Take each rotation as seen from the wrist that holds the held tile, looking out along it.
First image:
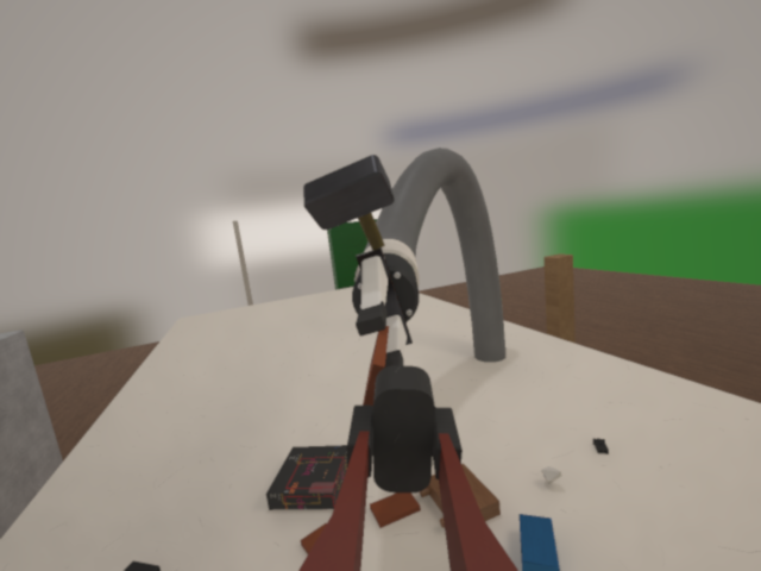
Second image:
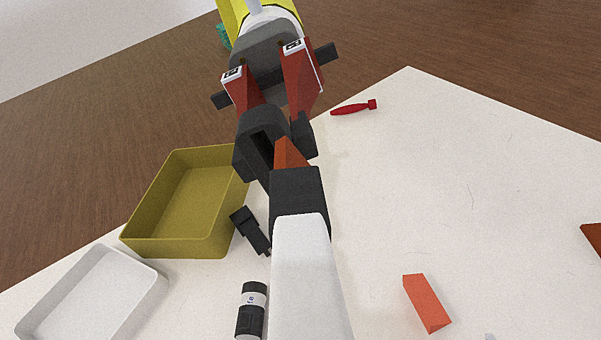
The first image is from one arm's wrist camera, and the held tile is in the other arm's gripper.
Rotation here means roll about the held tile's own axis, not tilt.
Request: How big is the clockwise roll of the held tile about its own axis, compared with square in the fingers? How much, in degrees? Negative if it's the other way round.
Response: -30.7
